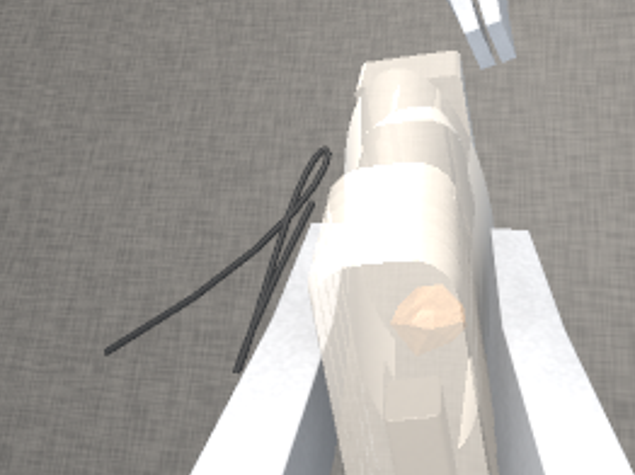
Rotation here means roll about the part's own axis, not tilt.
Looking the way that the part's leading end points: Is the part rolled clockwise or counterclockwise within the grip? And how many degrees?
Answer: 10 degrees counterclockwise
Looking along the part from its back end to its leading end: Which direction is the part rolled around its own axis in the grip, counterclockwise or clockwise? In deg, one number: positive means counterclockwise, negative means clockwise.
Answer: 10
